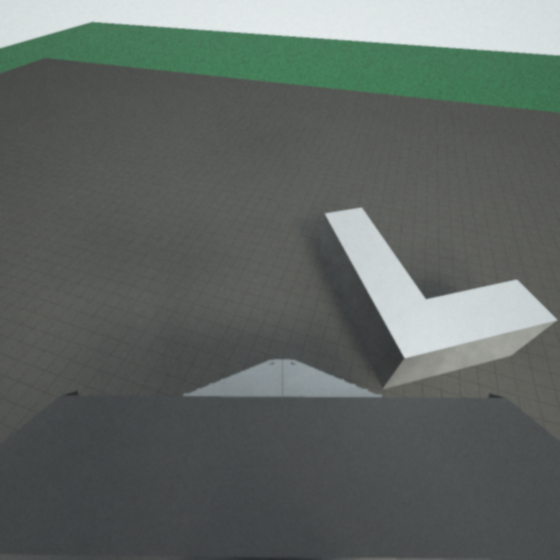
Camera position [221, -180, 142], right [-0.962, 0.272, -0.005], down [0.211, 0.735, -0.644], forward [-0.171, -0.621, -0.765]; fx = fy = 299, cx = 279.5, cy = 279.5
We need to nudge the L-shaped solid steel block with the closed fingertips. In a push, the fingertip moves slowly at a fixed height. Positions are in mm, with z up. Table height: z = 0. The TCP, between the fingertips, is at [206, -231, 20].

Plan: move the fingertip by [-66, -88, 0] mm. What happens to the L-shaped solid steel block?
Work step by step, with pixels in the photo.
The push goes from [282, 366] to [341, 215].
In the photo, it goes mostly up.
The center of mass is at [402, 301]. Projected to the push's height, it's at [404, 297].
The push's line passes left of the center of mass.
Pushing up, left of the center of mass, turns it clockwise.
Answer: It slides, and turns clockwise by about 20° (seen from above).

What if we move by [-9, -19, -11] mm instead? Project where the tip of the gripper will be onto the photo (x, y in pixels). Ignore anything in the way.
[288, 335]

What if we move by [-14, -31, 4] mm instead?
[292, 298]

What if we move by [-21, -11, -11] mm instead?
[316, 345]

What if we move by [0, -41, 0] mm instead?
[260, 293]

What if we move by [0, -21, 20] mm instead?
[268, 301]

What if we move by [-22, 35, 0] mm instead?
[366, 438]
